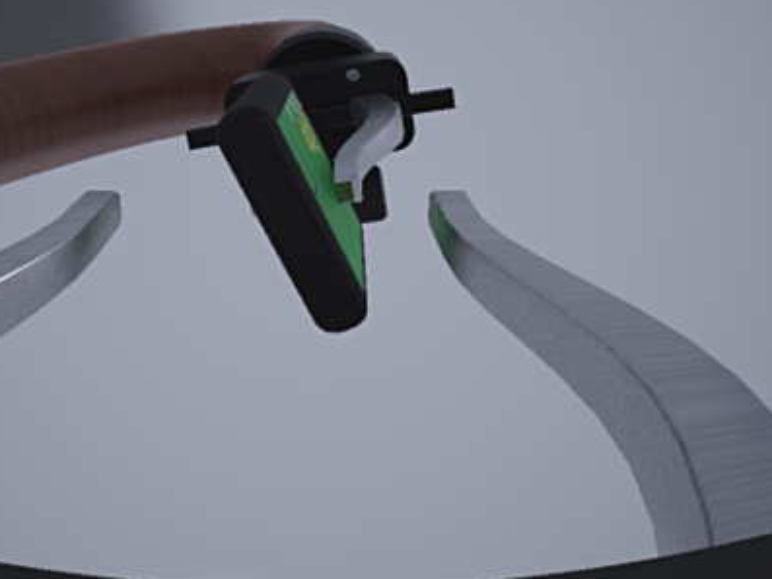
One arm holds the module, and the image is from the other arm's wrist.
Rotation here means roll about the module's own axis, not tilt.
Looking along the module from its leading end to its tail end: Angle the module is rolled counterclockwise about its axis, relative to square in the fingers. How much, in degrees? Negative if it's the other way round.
16

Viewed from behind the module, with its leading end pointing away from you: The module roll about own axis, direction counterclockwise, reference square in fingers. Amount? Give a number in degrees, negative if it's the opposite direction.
-16
